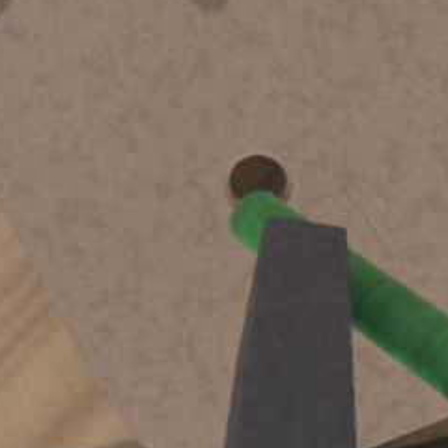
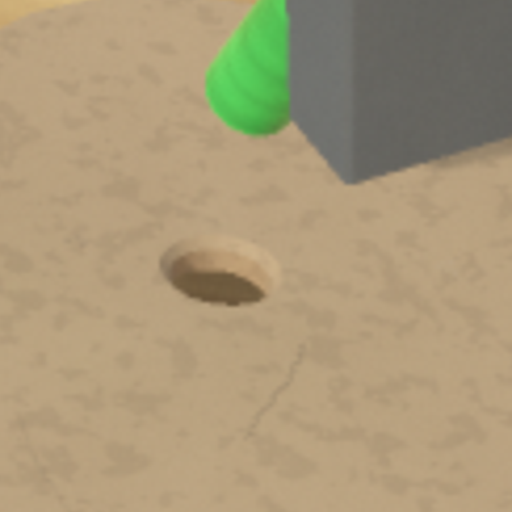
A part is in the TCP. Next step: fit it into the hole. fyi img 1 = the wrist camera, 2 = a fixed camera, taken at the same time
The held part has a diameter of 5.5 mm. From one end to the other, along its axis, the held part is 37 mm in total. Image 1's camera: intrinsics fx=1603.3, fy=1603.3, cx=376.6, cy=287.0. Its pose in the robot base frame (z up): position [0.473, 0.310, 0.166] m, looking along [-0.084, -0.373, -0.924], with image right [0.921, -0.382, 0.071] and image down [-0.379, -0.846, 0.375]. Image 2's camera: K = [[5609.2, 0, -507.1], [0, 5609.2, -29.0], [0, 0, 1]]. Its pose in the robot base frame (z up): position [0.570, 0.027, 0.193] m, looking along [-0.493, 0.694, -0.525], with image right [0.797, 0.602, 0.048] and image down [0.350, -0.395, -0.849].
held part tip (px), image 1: [255, 218]
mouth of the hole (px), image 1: [257, 184]
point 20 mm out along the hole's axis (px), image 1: [258, 257]
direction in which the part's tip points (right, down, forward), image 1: [-0.57, -0.40, 0.72]
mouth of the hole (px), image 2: [221, 269]
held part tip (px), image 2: [251, 91]
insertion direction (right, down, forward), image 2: [-0.05, 0.85, 0.53]
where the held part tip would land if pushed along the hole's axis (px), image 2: [227, 264]
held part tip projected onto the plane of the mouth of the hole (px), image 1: [255, 178]
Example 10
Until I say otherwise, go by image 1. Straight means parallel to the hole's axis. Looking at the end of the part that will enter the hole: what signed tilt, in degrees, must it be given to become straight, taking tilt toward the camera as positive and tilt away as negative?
-6°
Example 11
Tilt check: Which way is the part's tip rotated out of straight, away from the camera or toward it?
The tip is rotated 6° toward the camera.
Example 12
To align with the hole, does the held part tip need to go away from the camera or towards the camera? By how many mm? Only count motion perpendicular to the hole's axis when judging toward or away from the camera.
away, 1 mm
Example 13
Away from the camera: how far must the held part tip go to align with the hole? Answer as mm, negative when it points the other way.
1
